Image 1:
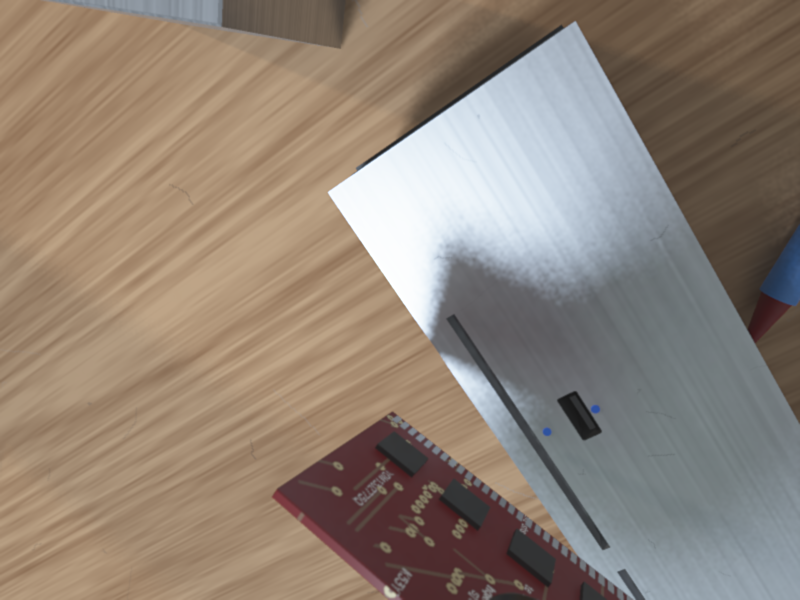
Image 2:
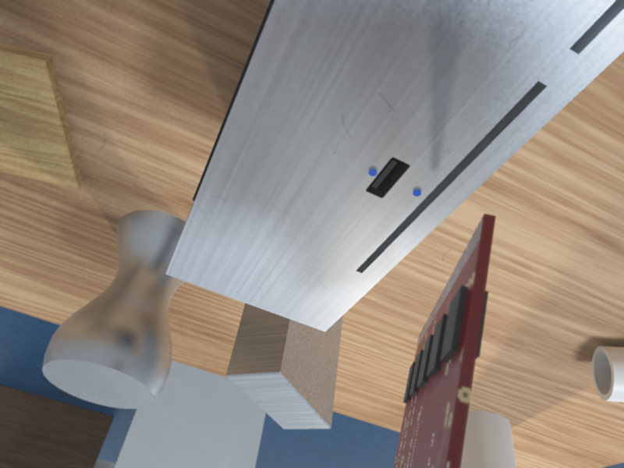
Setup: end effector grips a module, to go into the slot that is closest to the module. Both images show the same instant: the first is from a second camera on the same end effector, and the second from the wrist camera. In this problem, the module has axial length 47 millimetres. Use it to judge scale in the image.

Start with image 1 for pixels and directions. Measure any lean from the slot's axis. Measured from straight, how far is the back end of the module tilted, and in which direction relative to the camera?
17°, toward the camera
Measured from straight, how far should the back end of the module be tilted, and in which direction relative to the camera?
17°, away from the camera
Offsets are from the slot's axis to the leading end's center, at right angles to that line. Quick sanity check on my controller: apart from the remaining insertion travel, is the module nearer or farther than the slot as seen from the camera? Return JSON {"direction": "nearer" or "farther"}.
{"direction": "farther"}
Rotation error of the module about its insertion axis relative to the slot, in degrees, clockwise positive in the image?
-26
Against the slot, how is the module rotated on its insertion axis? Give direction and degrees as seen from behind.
Anticlockwise 26°
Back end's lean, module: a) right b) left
b
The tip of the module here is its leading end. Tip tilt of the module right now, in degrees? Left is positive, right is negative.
-8°
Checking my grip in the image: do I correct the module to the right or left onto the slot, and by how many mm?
Right, 0.9 mm
